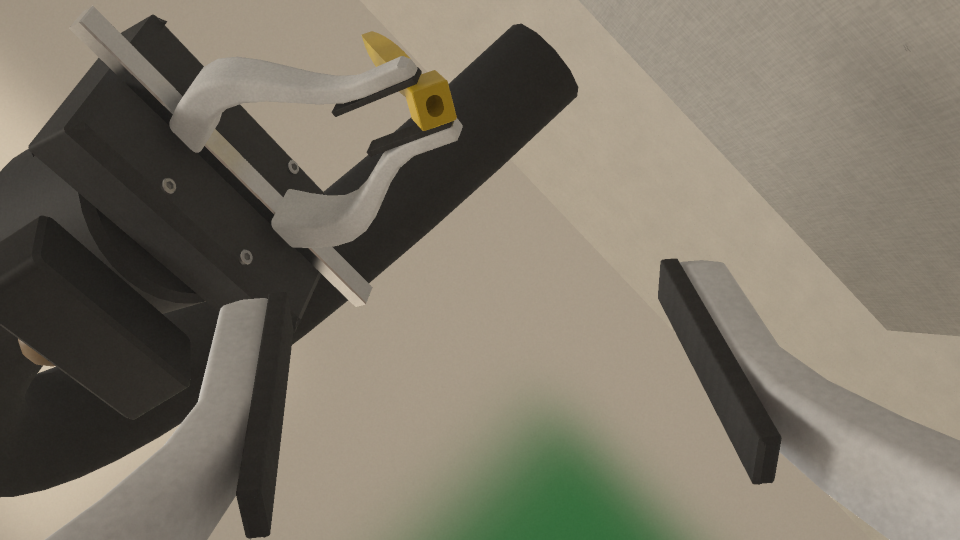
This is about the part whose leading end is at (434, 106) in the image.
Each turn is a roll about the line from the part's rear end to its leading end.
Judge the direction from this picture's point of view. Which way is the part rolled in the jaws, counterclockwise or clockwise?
Clockwise
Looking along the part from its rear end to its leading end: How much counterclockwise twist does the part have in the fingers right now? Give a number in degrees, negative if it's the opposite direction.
22
